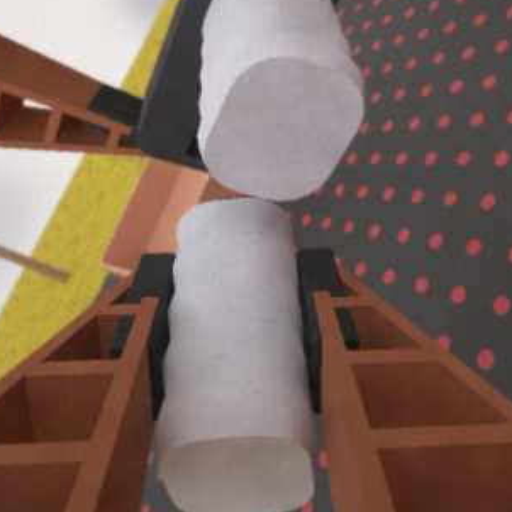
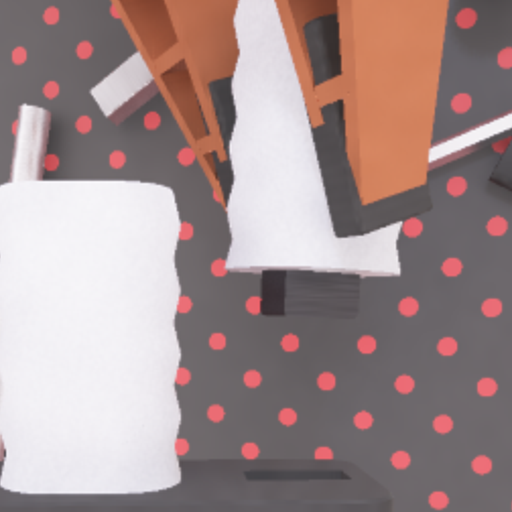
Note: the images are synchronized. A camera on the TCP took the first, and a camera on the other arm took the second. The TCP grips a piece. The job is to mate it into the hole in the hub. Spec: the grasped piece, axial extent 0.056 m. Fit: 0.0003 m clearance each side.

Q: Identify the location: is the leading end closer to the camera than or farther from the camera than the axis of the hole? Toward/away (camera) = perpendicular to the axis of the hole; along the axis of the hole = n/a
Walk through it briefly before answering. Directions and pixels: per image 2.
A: Image 2: leading end at (309, 316), hole at (296, 475)
Image 1: leading end at (237, 223), hole at (210, 133)
Let g be the gap along the axis, d the offset away from image 2's camera, and s the offset to the right in image 2
s ≈ 1.9 mm
In image 2 it looks 28.9 mm out along the axis: 0.98 g + 0.22 d = 28.9
In image 1 it looks 6.6 mm across the axis (right is positive): 0.86 d - 0.51 s = 6.6
Solving: g = 27.5 mm, d = 8.8 mm
=> farther
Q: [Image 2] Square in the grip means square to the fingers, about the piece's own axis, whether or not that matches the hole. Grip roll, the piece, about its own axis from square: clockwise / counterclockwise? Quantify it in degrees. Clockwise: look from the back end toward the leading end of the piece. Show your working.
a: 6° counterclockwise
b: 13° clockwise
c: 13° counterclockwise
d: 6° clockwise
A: Across its leading end, its midline runs from (273, 315) to (343, 317)
Square in the fingers, that would run from (270, 315) to (345, 317)
So it's rolled about 6° counterclockwise
=> a
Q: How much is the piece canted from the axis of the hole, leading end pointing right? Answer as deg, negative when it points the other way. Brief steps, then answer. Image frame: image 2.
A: Leading end at (309, 316)
20 mm back along its center line: (315, 204)
If it were straight, that would be at (311, 204)
The difference has a component of 4.1 px right
At about 5.66 px/mm, that's 4.1 / 5.66 = 0.7 mm
Its back end leans asin(0.7 / 20) = 2° that way, so its leading end points left
=> -2
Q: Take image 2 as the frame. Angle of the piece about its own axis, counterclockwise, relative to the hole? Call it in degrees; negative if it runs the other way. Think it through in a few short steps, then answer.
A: Across its leading end, its midline runs from (273, 315) to (343, 317)
Matched to the hole, that would run from (264, 315) to (354, 318)
So it's rolled about 29° counterclockwise
=> 29
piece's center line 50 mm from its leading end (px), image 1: (239, 442)
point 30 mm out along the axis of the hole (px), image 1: (209, 210)
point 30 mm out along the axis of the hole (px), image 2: (299, 303)
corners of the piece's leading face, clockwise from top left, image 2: (262, 315), (331, 317), (355, 318), (285, 316)
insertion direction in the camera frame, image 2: [0.00, 0.99, 0.12]
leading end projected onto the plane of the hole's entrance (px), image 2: (306, 465)
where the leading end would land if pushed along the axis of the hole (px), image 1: (234, 151)
